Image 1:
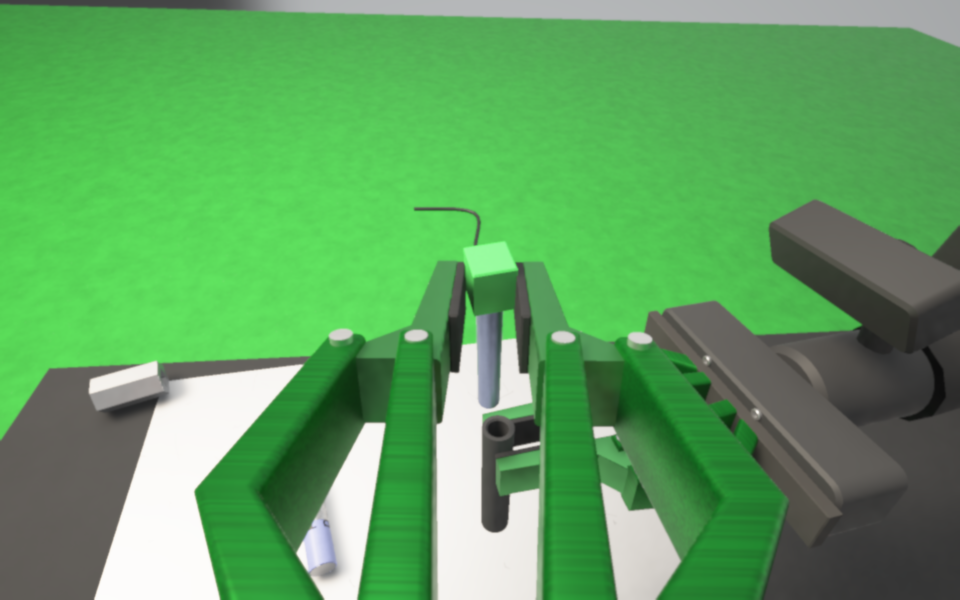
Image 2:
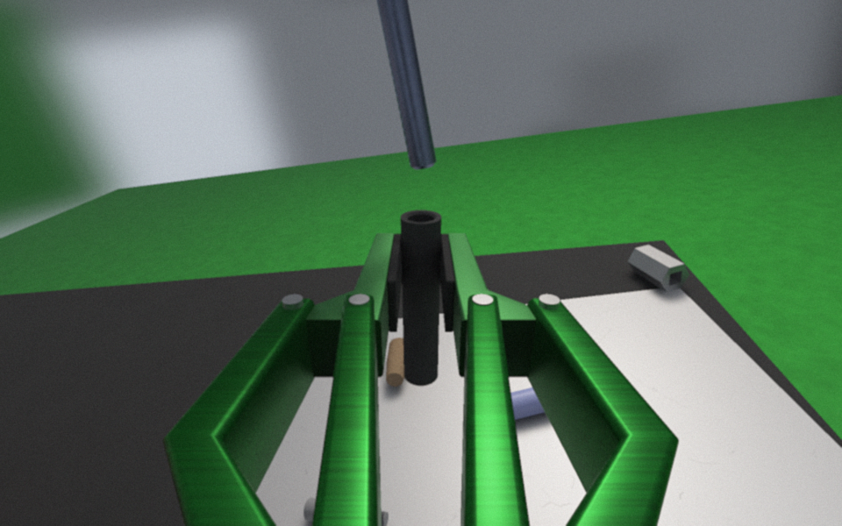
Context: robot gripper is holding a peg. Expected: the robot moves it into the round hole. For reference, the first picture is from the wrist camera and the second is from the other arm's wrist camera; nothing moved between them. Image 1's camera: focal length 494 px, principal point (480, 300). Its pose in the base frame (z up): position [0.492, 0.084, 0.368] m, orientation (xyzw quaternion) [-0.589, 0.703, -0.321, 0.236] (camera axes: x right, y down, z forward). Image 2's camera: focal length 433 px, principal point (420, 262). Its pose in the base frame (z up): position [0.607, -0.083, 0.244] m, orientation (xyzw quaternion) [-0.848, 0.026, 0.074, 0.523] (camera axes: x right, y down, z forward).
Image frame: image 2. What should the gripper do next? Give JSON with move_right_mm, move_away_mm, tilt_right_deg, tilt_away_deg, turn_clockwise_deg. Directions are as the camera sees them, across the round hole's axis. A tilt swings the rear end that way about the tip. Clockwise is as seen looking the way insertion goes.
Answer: {"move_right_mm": -0.9, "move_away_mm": -3.8, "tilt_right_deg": 11, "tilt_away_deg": -3, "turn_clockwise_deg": 0}
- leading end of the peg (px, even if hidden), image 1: (488, 400)
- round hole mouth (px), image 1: (498, 427)
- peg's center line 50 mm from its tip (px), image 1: (489, 312)
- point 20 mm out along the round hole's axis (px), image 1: (499, 391)
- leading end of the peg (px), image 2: (424, 166)
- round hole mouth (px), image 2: (420, 216)
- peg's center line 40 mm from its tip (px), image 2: (396, 24)
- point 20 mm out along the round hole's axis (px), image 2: (420, 153)
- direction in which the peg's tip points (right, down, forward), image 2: [0.19, 0.91, 0.38]
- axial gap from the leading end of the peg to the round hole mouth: 15 mm
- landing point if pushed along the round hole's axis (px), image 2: (423, 212)
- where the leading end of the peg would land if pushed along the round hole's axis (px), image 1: (488, 427)
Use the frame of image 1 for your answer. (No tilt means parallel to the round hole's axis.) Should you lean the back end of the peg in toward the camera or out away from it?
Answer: away
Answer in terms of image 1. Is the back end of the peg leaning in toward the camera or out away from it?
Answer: toward
